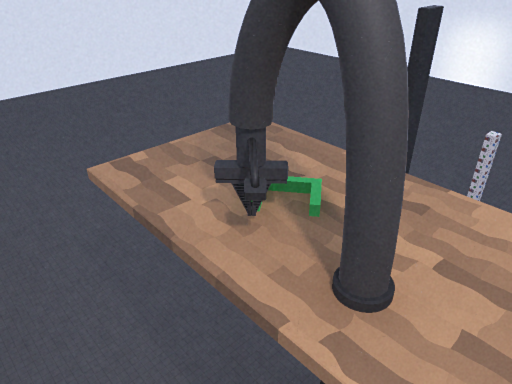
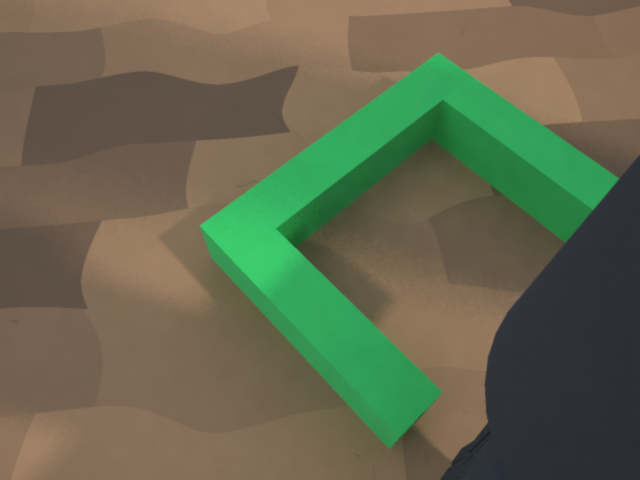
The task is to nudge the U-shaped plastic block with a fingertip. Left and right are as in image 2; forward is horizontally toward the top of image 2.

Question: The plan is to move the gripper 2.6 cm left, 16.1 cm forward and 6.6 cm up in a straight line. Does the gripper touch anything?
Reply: Yes.
